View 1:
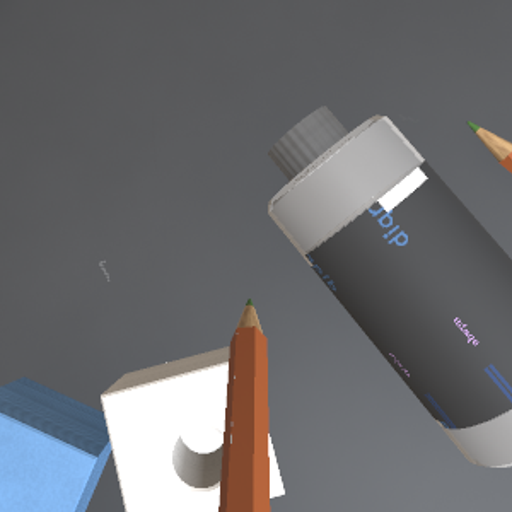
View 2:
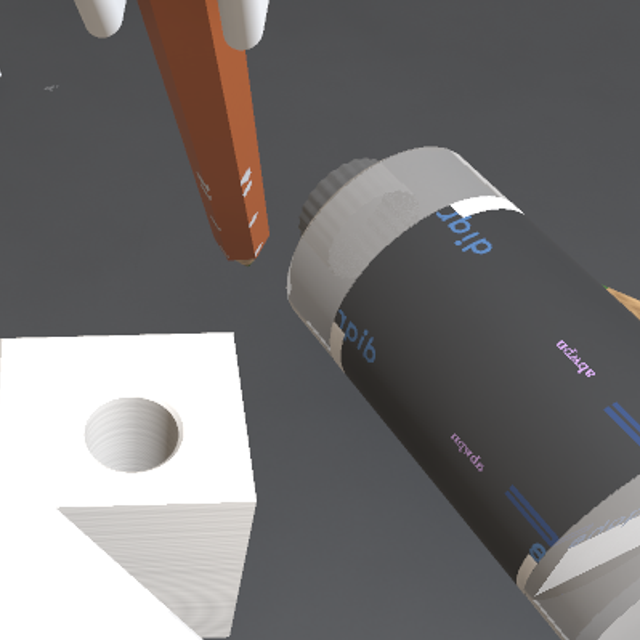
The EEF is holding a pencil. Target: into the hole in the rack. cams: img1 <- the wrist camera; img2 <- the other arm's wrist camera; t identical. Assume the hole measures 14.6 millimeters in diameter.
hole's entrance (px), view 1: [201, 457]
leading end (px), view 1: [249, 300]
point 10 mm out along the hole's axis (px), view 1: [200, 468]
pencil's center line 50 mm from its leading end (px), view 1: [245, 456]
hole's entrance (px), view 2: [131, 430]
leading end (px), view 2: [248, 264]
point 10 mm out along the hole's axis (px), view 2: [131, 387]
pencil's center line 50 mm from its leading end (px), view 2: [223, 155]
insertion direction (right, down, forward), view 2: [0.00, 0.58, 0.81]
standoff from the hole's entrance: 2 mm
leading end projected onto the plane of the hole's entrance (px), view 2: [246, 272]
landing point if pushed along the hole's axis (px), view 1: [249, 299]
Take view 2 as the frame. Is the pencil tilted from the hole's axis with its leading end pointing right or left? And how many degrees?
right, 8 degrees
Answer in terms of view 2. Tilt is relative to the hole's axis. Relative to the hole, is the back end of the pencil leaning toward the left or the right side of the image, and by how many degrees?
Toward the left side, 8 degrees
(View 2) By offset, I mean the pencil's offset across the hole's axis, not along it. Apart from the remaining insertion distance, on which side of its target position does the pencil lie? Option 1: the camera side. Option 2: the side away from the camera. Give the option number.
2
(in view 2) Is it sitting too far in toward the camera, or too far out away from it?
Too far out away from it
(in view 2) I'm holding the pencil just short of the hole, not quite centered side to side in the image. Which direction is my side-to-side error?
Rightward.
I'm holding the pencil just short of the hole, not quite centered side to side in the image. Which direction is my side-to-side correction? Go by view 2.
Leftward.
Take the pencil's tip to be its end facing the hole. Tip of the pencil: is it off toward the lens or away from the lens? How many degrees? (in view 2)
Away from the lens, 33°
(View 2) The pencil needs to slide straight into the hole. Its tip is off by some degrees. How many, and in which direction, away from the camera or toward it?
33 degrees, away from the camera.
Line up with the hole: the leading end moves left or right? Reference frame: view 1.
left
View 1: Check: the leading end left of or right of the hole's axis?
right
